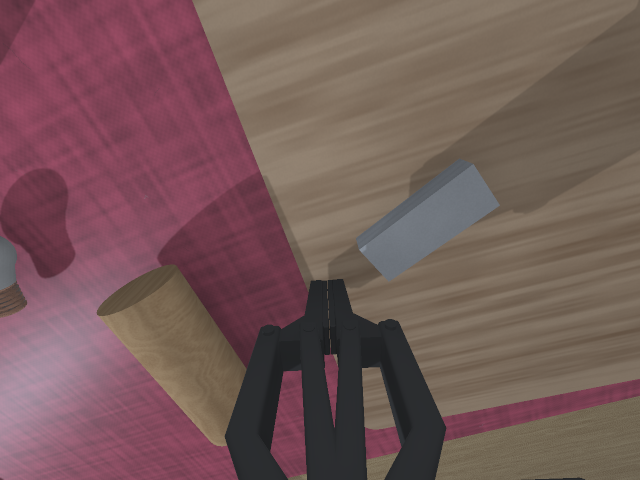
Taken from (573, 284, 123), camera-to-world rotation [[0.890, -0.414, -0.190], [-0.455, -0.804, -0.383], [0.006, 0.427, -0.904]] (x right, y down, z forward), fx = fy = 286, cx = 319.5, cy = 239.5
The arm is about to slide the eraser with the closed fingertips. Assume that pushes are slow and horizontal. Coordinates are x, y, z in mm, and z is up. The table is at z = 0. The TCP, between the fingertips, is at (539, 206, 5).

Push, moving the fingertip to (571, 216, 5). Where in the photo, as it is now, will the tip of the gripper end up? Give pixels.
(381, 251)

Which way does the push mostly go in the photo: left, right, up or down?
right

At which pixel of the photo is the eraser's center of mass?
(422, 223)

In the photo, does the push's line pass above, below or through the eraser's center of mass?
Through it

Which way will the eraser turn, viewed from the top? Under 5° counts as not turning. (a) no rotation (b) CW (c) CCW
a

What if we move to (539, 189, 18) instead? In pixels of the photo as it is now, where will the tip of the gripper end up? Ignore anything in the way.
(344, 336)
